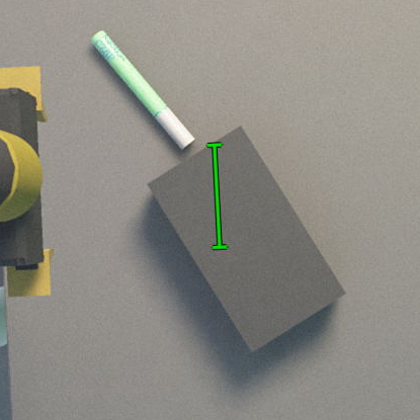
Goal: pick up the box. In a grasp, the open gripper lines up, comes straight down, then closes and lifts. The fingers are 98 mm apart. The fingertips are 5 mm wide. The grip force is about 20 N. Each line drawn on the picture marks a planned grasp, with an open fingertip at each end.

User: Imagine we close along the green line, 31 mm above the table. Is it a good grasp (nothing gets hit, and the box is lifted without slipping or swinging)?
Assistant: No
